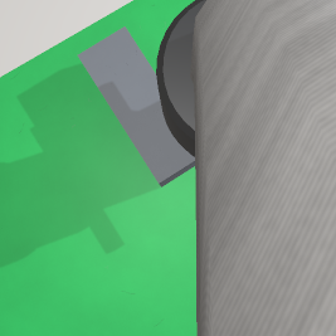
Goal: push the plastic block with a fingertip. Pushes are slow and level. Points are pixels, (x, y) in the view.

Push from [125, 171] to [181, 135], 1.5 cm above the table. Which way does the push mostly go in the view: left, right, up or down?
right

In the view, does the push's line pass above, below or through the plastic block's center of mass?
Below it

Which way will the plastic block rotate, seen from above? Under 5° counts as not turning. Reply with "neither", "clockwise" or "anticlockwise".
anticlockwise
